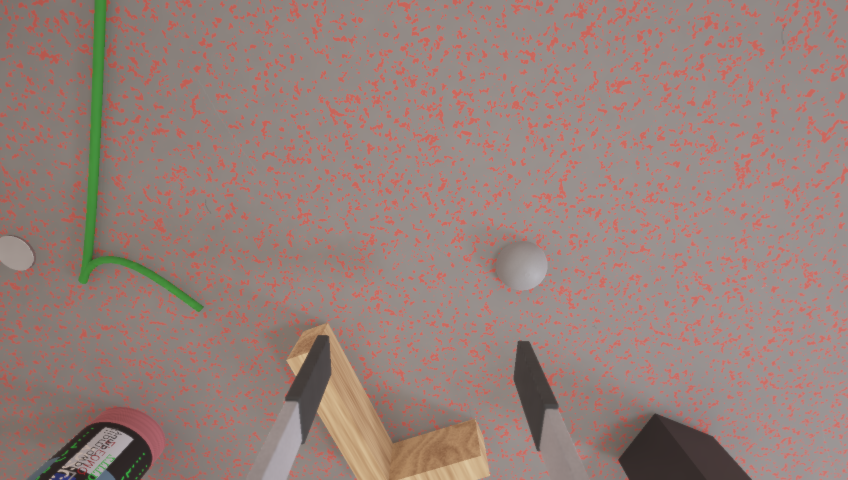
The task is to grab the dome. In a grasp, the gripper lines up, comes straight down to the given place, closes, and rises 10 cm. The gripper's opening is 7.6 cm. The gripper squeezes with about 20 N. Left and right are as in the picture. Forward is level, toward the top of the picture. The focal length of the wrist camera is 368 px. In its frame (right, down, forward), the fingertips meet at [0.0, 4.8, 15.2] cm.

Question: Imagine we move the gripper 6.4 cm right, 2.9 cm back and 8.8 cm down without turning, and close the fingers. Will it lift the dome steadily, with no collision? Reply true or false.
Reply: false

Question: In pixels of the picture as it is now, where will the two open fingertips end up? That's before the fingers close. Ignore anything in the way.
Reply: [464, 312] and [579, 316]
